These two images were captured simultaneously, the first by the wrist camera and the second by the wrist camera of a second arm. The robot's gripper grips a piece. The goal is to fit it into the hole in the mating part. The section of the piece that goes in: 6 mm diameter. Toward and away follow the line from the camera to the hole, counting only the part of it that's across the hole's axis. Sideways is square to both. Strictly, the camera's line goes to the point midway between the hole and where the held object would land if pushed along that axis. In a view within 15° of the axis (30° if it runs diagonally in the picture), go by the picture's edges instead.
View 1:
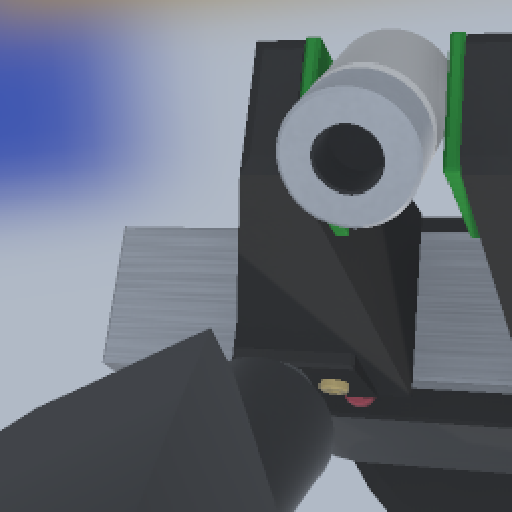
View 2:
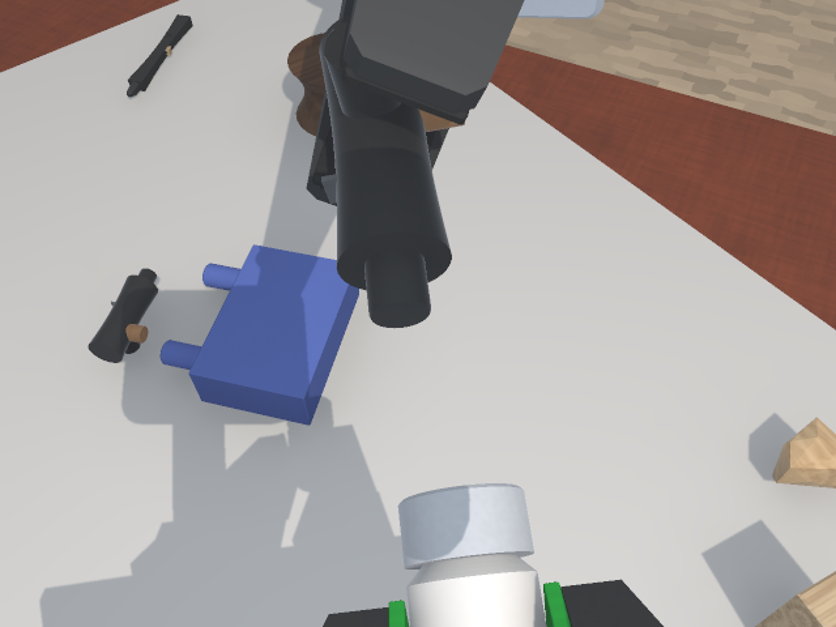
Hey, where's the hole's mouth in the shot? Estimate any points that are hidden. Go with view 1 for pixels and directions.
[347, 159]
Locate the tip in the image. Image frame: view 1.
[282, 395]
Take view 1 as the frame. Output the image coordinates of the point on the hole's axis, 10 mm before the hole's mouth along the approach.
[320, 198]
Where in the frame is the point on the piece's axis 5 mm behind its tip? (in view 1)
[264, 422]
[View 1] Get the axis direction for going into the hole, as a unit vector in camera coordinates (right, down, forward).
[0.32, -0.24, 0.92]
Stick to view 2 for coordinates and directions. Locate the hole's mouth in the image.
[460, 495]
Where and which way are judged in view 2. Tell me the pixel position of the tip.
[400, 314]
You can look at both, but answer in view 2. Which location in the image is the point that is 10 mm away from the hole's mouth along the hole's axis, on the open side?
[448, 405]
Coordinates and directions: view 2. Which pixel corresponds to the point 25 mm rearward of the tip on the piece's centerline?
[376, 113]
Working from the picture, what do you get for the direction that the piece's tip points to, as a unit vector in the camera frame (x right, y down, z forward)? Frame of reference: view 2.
[0.11, 0.89, -0.44]
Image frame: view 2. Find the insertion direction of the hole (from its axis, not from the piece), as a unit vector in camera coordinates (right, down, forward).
[0.11, 0.92, -0.38]
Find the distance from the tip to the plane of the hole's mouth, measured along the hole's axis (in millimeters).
15.3 mm
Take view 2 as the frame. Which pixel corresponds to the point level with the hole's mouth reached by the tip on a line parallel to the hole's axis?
[418, 474]
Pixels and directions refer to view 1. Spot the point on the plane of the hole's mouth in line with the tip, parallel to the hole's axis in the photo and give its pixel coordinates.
[326, 314]
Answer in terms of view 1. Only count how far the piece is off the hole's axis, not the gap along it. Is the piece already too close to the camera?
No
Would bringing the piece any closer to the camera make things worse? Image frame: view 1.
No
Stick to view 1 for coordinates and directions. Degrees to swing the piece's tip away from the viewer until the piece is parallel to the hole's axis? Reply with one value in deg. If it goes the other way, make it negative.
-3
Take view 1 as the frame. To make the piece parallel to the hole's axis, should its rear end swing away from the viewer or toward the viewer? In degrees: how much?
Away, 3°
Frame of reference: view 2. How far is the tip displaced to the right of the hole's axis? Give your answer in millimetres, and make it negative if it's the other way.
-3.7
